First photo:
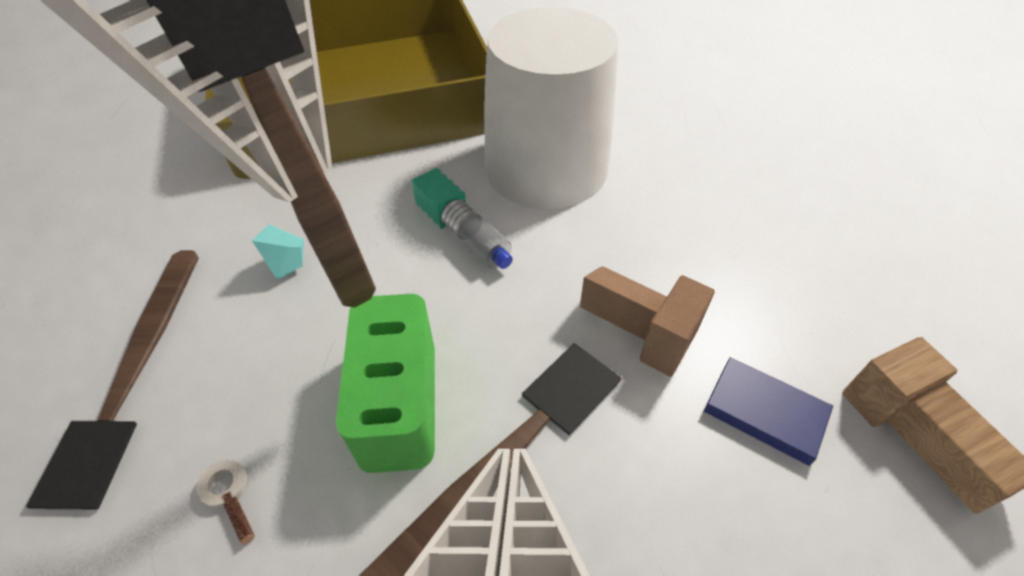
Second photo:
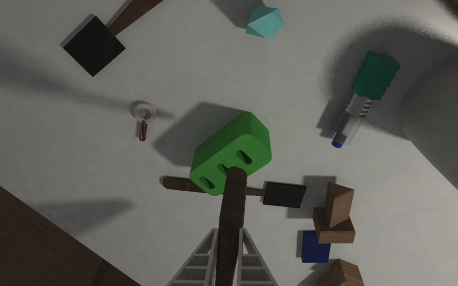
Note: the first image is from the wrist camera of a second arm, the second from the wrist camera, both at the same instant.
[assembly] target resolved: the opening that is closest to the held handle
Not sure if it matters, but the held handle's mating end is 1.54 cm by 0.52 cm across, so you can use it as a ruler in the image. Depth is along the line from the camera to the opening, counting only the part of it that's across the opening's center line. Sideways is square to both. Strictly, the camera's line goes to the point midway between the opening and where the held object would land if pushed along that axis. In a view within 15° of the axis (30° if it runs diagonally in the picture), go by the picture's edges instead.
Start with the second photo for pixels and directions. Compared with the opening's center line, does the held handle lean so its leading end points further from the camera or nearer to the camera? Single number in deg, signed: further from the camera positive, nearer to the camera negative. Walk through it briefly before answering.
Leading end at (237, 169)
50 mm back along its center line: (231, 217)
If it were straight, that would be at (235, 220)
The difference has a component of 2.7 px nearer to the camera
At about 1.13 px/mm, that's 2.7 / 1.13 = 2.4 mm
Its tail end leans asin(2.4 / 50) = 3° that way, so its leading end points further from the camera
Answer: 3
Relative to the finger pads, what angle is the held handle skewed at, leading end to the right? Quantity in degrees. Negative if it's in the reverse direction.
3
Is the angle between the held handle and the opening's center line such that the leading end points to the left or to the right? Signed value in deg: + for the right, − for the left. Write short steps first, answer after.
Leading end at (237, 169)
50 mm back along its center line: (231, 217)
If it were straight, that would be at (235, 220)
The difference has a component of 4.0 px to the left
At about 1.63 px/mm, that's 4.0 / 1.63 = 2.5 mm
Its tail end leans asin(2.5 / 50) = 3° that way, so its leading end points to the right
Answer: 3
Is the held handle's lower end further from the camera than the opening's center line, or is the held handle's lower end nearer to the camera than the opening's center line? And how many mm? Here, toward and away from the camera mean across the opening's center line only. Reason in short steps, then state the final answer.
The second photo: leading end at (237, 169), opening at (244, 157)
The first photo: leading end at (361, 301), opening at (386, 328)
Let g be the gap along the axis, d the offset away from the second photo's camera, and s the offset to the right in the second photo
s ≈ -4.6 mm
In the second photo it looks 8.8 mm out along the axis: 0.6 g + 0.8 d + 0.01 s = 8.8
In the first photo it looks 13.9 mm out along the axis: 0.59 g - 0.69 d + 0.41 s = 13.9
Solving: g = 21.1 mm, d = -4.8 mm
Answer: 4.8 mm nearer
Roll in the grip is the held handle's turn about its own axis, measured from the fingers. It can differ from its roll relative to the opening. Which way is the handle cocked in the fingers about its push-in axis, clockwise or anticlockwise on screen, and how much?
clockwise, 22°
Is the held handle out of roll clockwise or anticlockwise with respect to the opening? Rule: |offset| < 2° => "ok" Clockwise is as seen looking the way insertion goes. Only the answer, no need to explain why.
anticlockwise
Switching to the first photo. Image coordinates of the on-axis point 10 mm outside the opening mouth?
(382, 315)
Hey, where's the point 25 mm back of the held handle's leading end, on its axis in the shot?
(343, 262)
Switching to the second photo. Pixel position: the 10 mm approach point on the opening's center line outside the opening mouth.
(243, 165)
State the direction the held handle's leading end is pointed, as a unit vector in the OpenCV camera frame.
[0.10, -0.52, 0.85]
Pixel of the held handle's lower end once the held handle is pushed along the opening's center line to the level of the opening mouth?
(238, 152)
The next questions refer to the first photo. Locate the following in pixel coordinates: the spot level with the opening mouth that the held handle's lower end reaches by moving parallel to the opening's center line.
(371, 329)
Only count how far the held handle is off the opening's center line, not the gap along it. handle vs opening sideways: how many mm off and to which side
6.3 mm, left
